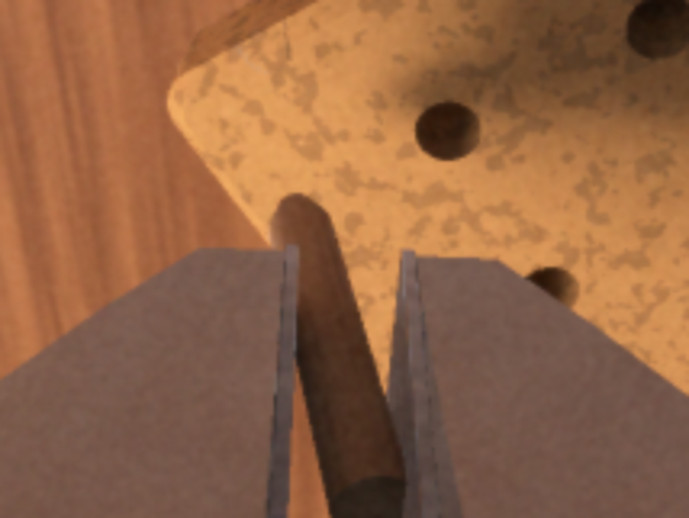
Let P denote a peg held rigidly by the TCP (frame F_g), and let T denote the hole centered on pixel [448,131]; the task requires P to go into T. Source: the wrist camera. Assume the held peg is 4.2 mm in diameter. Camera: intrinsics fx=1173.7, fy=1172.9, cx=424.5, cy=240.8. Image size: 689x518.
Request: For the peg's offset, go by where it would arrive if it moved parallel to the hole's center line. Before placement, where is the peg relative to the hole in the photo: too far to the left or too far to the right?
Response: It's too far to the left.

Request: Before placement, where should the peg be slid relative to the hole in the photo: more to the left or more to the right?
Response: It should be slid more to the right.

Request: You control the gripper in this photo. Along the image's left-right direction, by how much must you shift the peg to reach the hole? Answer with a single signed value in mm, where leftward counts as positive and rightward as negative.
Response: -10 mm

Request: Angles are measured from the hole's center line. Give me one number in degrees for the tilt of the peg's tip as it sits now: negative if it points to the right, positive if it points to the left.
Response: +13°
